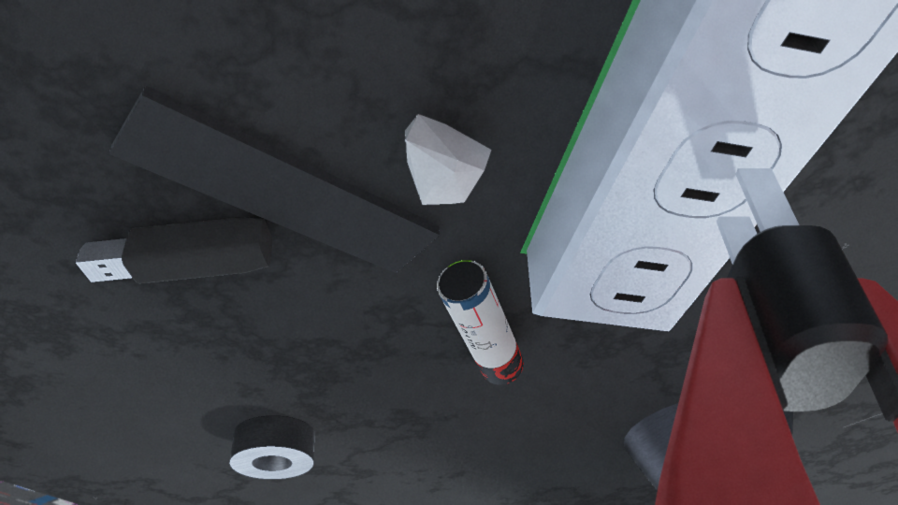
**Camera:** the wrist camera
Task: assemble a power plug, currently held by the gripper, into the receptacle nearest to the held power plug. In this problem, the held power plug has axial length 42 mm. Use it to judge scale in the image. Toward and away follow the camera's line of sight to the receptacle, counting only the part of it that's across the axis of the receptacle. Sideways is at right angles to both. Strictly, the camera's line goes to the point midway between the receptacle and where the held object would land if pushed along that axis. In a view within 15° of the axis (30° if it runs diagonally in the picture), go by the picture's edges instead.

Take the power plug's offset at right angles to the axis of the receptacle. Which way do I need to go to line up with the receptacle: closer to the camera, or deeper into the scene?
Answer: Closer to the camera.
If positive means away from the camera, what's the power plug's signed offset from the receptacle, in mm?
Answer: +3.3 mm
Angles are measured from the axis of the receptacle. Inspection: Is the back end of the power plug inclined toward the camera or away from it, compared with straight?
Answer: The back end is inclined 2° toward the camera.
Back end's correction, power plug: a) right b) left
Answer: b
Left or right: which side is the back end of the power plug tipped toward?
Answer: Right
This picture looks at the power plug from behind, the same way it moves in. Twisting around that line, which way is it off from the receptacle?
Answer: Counterclockwise.
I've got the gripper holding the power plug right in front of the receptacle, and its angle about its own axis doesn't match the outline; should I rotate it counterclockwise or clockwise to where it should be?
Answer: Rotate it 12° clockwise.
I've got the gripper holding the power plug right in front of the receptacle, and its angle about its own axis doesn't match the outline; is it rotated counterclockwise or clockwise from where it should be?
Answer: It's rotated 12° counterclockwise from where it should be.
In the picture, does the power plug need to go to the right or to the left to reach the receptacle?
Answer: It needs to go to the left.
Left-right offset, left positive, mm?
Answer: -3.2 mm
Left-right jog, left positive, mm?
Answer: 3.2 mm
